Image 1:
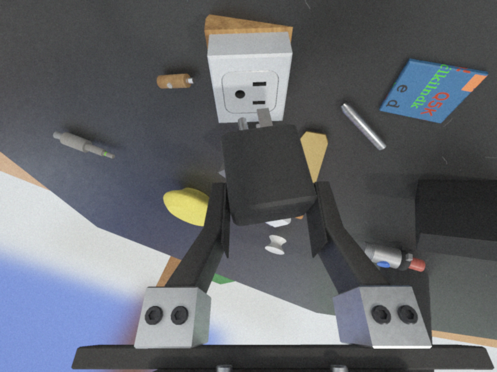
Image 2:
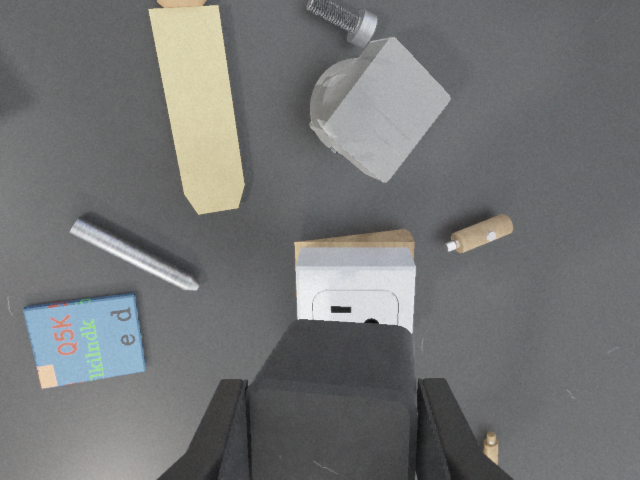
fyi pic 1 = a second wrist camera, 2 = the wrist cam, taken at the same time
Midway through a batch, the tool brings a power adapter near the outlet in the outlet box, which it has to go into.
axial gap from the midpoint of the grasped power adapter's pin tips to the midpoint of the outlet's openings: 16.7 mm
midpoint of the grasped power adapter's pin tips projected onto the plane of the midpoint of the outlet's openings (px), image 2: (353, 319)
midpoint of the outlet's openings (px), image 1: (250, 94)
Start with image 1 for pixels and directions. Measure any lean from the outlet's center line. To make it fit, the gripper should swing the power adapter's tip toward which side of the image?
Right
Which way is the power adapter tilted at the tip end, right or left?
Left
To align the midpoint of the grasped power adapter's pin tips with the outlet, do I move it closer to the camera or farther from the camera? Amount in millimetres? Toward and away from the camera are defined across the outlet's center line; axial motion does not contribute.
closer, 2.4 mm
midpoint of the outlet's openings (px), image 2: (355, 325)
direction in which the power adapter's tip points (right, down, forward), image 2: [0.18, -0.20, 0.96]
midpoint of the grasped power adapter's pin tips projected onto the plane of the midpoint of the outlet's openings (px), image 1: (251, 97)
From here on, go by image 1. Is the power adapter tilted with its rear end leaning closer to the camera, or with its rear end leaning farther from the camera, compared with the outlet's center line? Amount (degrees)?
farther, 8 deg
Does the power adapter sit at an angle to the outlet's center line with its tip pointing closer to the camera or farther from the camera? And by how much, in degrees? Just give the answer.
closer, 8 deg
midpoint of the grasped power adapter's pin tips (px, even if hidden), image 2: (354, 344)
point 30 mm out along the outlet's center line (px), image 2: (357, 374)
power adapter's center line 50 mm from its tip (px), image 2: (331, 436)
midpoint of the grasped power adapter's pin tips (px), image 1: (252, 118)
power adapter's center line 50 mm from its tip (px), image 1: (270, 204)
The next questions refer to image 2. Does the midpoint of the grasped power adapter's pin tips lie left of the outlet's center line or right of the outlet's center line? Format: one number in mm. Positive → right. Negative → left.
-0.5
